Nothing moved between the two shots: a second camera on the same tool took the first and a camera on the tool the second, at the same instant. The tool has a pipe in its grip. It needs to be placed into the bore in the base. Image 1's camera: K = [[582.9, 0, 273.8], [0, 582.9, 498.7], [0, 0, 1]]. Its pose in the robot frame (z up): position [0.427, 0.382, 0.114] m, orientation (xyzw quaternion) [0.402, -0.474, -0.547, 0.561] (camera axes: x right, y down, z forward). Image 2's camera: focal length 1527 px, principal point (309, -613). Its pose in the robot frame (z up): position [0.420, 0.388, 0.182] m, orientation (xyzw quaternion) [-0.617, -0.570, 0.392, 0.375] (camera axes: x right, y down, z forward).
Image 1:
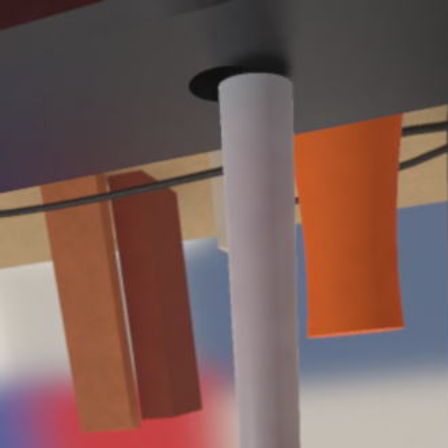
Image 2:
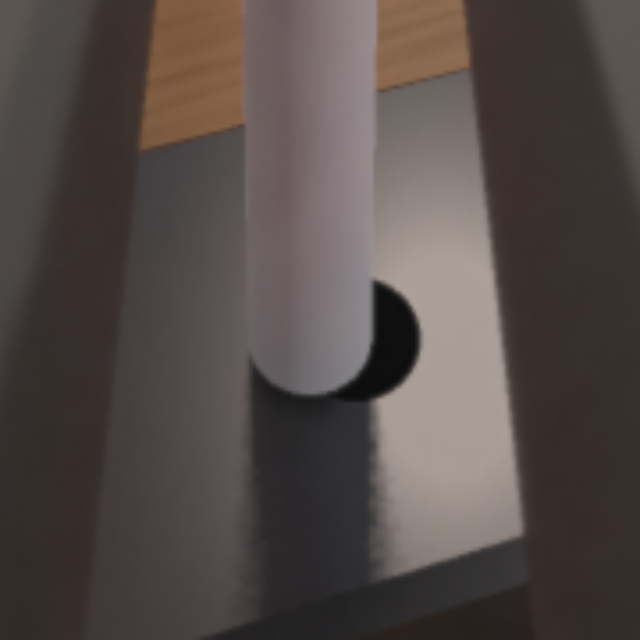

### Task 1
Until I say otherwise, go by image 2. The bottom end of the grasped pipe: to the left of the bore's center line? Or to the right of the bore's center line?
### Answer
Left
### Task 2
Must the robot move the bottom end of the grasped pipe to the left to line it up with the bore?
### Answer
No
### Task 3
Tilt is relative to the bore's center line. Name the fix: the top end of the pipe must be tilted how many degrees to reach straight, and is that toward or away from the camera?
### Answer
5 degrees toward the camera
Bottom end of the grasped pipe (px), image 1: (255, 86)
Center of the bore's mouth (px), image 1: (226, 84)
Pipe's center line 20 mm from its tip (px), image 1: (263, 283)
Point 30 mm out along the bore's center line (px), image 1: (254, 367)
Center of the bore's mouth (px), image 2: (357, 337)
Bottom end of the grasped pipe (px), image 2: (309, 336)
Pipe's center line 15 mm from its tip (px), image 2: (309, 155)
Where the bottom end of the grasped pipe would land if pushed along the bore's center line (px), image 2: (310, 341)
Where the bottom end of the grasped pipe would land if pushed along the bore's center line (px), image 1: (255, 81)
